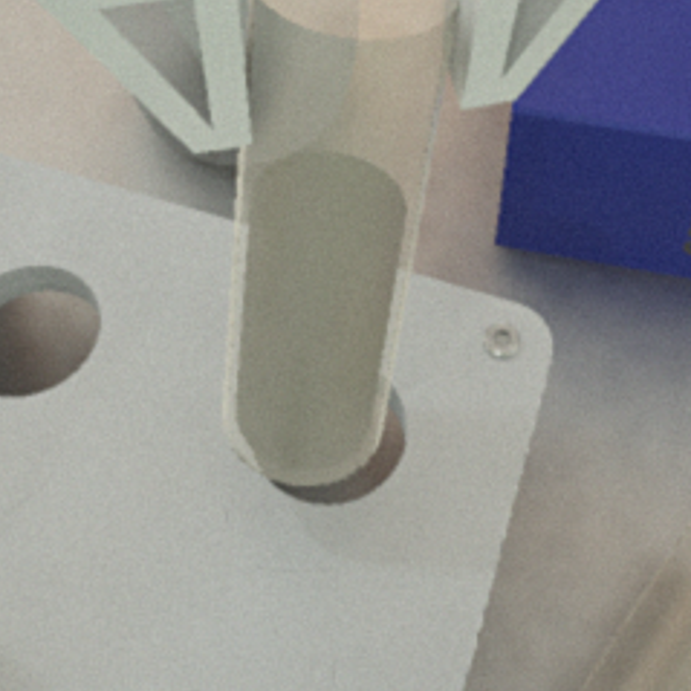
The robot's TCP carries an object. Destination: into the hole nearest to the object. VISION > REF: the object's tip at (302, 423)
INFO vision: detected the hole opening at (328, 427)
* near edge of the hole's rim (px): (334, 504)
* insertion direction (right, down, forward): [0.01, 0.68, 0.74]
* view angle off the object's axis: 38.0°
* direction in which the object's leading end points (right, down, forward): [-0.10, 0.81, 0.57]
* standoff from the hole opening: 8.5 mm
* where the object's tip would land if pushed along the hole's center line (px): (305, 460)
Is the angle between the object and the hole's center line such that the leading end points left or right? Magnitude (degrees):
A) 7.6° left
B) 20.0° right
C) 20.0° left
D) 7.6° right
A
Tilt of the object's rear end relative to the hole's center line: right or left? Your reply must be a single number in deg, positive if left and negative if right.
-7.6
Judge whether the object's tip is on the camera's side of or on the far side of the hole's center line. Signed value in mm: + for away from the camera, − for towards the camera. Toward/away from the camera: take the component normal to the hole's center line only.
-3.4
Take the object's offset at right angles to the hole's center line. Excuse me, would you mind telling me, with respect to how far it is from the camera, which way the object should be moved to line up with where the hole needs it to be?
Farther from the camera
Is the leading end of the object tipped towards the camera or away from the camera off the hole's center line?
towards
